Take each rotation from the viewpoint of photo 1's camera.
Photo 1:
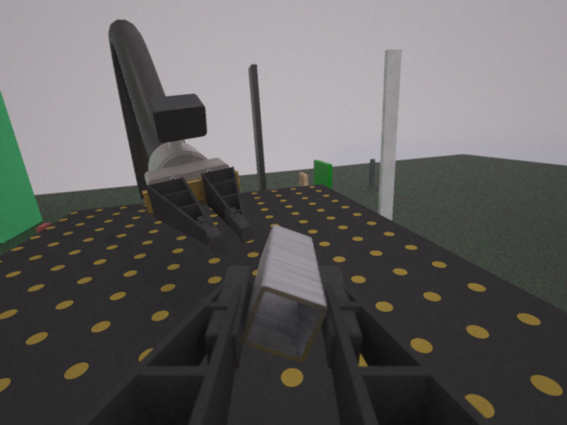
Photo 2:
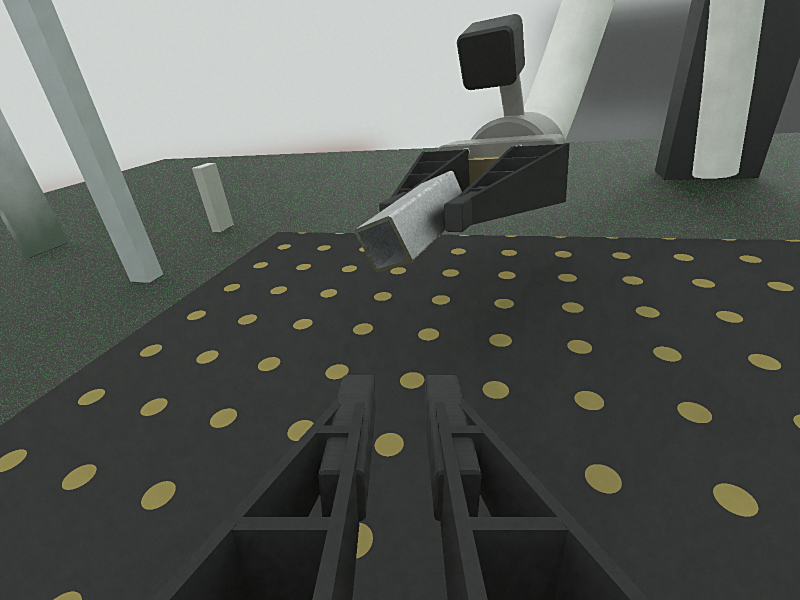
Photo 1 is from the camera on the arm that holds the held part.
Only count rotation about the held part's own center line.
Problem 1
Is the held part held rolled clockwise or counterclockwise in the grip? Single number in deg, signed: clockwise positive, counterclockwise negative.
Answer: 19.9
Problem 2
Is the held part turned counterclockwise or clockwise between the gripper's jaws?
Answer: Clockwise
